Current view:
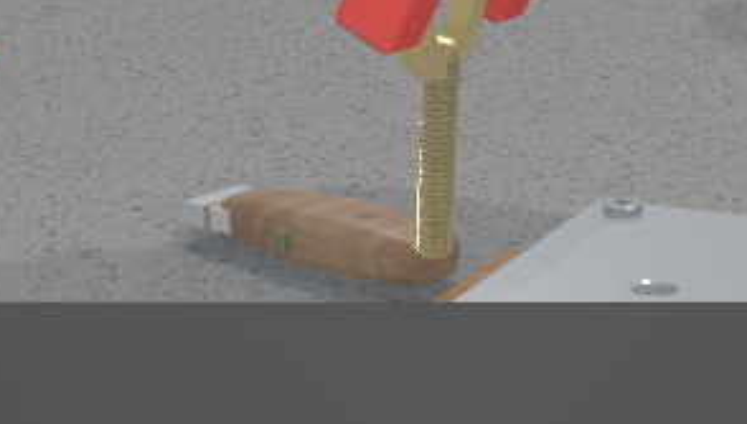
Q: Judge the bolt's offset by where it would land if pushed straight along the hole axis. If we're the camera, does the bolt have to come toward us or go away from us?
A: away from us
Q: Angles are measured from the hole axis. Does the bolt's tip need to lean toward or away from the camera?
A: It needs to lean toward the camera.
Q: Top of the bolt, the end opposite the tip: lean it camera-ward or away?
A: Away
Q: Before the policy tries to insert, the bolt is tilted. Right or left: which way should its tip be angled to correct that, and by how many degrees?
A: Right, 3.5 degrees
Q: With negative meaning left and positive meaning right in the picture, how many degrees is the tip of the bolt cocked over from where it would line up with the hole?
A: -3.5°
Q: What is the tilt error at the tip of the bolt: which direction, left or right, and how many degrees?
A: Left, 3.5°
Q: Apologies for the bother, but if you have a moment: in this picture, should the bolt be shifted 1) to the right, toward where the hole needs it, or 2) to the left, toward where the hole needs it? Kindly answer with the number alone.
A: 1
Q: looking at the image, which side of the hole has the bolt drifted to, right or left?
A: left
